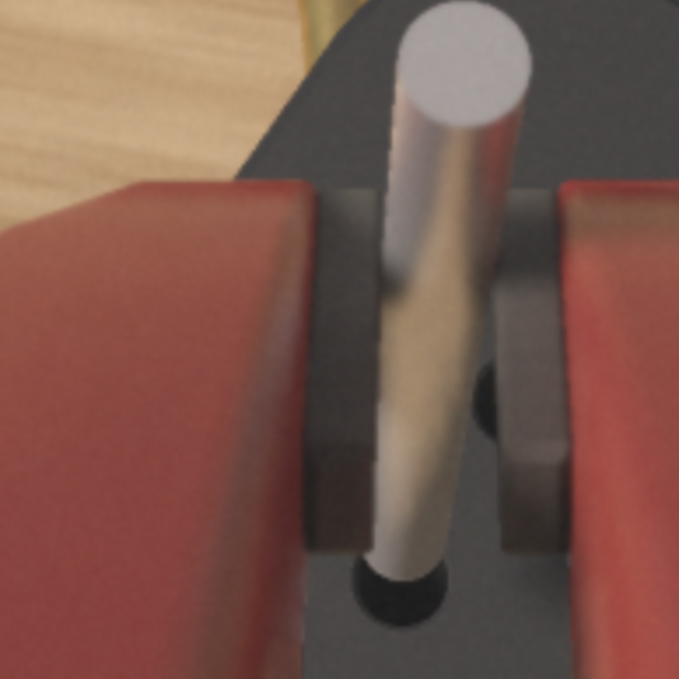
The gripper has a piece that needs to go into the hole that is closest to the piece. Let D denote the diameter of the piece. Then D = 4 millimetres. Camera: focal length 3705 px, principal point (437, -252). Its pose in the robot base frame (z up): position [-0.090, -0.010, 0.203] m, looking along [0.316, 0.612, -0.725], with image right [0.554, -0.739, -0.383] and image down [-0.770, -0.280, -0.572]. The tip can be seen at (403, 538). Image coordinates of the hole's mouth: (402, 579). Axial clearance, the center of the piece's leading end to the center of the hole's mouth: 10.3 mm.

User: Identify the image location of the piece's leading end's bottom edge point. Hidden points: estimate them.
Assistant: (403, 581)

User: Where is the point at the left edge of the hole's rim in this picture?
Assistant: (356, 579)

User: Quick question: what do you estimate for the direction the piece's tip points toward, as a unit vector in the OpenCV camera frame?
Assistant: [-0.04, 0.41, 0.91]

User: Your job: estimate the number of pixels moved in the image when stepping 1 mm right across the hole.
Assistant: 20.3

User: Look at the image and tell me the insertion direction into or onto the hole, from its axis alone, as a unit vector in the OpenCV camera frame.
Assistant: [-0.01, 0.37, 0.93]

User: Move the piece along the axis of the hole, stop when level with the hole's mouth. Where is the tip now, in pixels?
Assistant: (403, 575)

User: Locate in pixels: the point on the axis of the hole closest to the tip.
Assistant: (402, 542)

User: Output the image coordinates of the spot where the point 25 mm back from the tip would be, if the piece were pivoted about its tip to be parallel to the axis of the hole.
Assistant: (403, 428)

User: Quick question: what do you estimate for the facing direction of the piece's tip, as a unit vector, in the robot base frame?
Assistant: [-0.05, 0.47, -0.88]

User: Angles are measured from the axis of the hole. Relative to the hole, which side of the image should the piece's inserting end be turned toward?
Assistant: Right

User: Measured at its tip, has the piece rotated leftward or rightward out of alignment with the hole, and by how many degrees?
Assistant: Leftward, 2°

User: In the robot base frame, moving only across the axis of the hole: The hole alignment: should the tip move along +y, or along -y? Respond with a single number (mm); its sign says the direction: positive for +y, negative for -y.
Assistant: 0

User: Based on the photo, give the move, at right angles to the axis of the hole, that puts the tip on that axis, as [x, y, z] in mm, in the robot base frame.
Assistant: [-0.2, -0.1, 0.0]

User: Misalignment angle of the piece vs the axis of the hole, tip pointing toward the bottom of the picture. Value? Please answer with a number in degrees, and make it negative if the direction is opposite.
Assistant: +2

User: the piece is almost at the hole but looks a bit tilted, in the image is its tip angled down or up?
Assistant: its tip is angled down.

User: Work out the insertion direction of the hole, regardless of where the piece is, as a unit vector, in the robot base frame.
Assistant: [0.00, 0.47, -0.88]

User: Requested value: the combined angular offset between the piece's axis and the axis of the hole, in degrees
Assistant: 3

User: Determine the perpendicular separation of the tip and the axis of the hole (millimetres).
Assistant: 0
